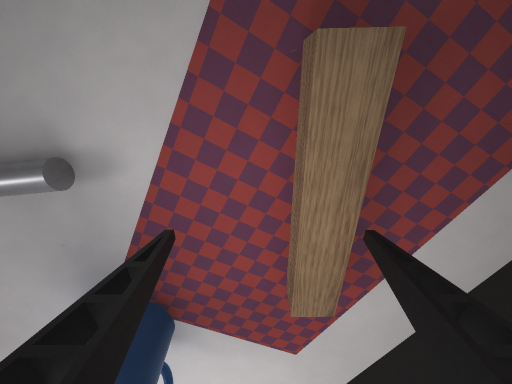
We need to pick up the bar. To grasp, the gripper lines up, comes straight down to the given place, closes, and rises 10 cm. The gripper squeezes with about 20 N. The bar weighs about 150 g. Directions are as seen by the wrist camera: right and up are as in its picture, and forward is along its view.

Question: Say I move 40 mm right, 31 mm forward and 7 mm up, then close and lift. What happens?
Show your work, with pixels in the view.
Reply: Open fingertips: (251, 215) and (400, 215)
Their height above the table: 27 mm
Way in: clear.
The fingers overlap it by 5 mm from their tips.
Width at the pads: 37 mm
Once gripped, the pads press on it head-on.
Weight: about 150 g
Center of mass: (322, 208), 2 mm horizontally from the middle of where it's gripped
The pads can hold that.
Answer: It's held firmly, and lifts cleanly.
